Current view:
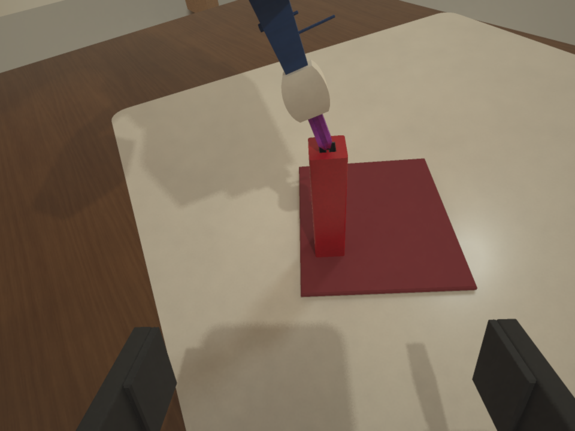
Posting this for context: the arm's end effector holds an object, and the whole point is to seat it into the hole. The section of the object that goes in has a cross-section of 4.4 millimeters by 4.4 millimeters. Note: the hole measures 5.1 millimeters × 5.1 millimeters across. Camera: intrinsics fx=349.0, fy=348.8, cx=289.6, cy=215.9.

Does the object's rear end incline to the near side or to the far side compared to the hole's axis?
Far side

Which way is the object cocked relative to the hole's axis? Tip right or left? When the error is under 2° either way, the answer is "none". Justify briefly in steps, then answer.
Tip at [327, 148]
30 mm back along its center line: [291, 54]
If it were straight, that would be at [325, 52]
The difference has a component of 35.5 px left
At about 3.75 px/mm, that's 35.5 / 3.75 = 9.5 mm
Its rear end leans asin(9.5 / 30) = 18° that way, so its tip points right
So: Right
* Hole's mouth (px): [327, 147]
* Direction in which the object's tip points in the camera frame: [0.39, 0.76, 0.53]
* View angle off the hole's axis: 54°

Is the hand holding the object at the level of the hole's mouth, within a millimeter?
Yes
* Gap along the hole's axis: 0.6 mm
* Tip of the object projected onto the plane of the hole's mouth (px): [327, 149]
